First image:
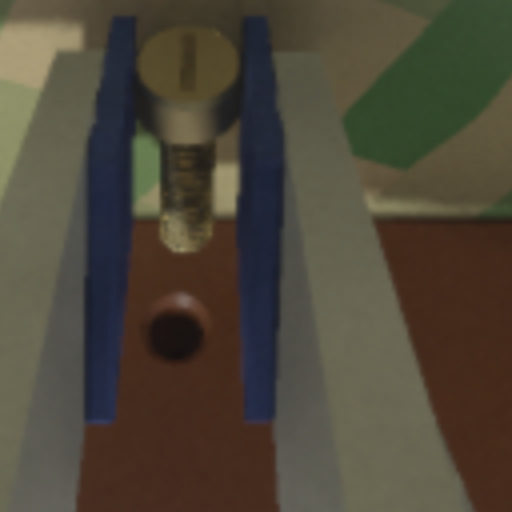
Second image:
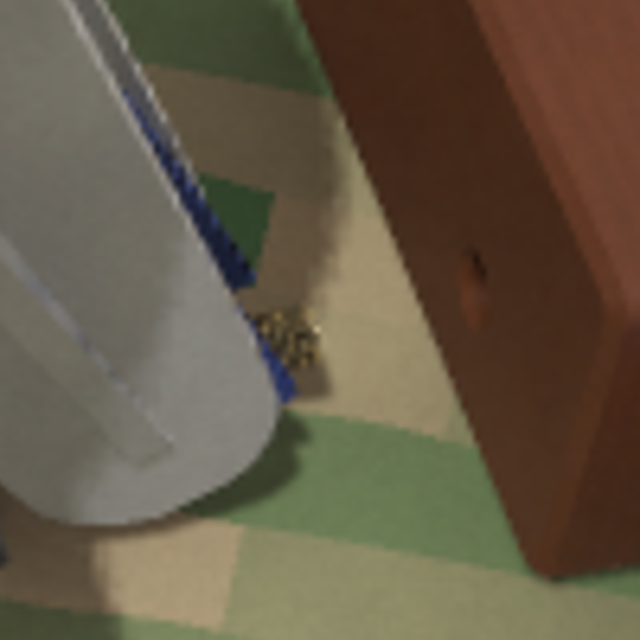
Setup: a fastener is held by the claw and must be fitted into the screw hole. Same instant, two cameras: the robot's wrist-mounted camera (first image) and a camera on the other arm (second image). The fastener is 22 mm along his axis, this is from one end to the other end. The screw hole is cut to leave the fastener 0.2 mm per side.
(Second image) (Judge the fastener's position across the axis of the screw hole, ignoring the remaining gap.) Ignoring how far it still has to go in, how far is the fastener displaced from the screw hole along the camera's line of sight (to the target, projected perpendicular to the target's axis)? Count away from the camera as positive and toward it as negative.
+3.1 mm
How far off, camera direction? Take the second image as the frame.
3.1 mm too far from the camera.
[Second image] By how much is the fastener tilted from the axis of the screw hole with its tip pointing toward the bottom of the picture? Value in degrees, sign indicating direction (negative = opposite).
-5
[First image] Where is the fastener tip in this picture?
(186, 231)
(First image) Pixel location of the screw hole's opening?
(176, 328)
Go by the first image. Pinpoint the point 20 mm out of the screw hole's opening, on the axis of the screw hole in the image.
(178, 220)
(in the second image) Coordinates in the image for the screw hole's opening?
(473, 290)
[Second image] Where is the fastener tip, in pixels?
(312, 333)
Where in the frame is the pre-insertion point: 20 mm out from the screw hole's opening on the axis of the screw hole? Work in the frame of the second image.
(221, 327)
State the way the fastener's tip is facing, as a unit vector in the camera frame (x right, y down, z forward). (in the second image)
[0.97, -0.23, 0.09]
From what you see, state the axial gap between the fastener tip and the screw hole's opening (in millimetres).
12.2 mm
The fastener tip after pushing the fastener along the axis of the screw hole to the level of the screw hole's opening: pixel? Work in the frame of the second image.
(463, 311)
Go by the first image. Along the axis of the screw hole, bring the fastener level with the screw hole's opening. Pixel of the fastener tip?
(184, 295)
